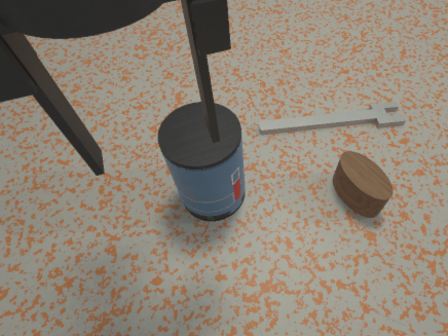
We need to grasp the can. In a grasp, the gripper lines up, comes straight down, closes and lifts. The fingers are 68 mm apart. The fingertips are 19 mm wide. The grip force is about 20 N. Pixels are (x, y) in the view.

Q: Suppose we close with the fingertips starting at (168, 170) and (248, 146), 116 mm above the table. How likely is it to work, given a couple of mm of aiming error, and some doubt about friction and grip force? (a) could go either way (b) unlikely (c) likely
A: b
